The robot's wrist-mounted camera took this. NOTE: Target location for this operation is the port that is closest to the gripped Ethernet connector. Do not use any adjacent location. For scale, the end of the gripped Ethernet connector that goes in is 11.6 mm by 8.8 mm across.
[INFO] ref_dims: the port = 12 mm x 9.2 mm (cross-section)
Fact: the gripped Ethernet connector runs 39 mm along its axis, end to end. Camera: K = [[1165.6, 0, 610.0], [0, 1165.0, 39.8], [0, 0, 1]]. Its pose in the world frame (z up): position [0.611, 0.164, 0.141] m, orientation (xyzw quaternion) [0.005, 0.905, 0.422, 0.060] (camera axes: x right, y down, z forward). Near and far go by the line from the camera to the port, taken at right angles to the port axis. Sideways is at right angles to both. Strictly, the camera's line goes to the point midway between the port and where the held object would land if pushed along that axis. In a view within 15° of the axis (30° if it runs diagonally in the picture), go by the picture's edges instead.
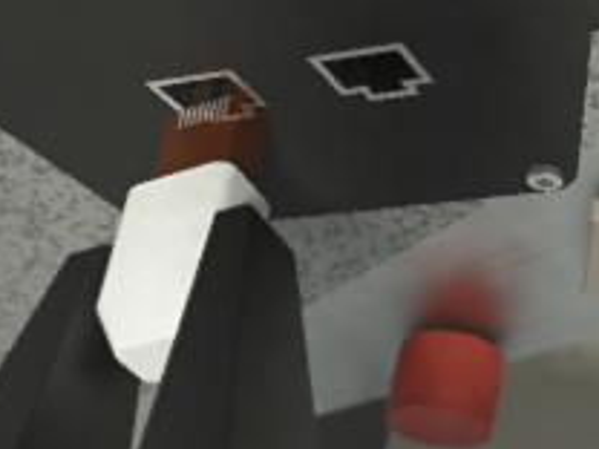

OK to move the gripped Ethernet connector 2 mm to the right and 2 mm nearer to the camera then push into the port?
No. That move goes the wrong way. Tilt the gripped Ethernet connector's tail end 4° to the left and 14° further from the camera, pivoting on its tip. Move the gripped Ethernet connector 2 mm to the left and 2 mm nearer to the camera. Then slide it straight in.
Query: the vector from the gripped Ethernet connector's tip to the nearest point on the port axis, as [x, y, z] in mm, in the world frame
[1.2, -2.9, 0.3]
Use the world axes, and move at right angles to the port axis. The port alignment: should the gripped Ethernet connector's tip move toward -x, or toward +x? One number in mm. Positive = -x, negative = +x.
-1
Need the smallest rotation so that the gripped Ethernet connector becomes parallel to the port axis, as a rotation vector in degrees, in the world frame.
[-11, 10, -1]
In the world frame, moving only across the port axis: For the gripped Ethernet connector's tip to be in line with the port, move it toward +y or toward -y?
-y
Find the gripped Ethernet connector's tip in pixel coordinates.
(219, 115)
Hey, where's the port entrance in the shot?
(207, 94)
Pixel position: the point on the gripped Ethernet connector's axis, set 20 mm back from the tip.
(194, 227)
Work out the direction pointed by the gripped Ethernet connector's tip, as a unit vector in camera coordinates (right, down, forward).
[-0.08, -0.68, 0.73]
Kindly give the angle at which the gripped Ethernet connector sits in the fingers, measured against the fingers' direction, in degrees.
0
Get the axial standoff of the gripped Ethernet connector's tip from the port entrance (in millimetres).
2
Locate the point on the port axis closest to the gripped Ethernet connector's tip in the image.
(203, 104)
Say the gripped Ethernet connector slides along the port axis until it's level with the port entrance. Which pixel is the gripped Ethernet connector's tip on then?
(222, 105)
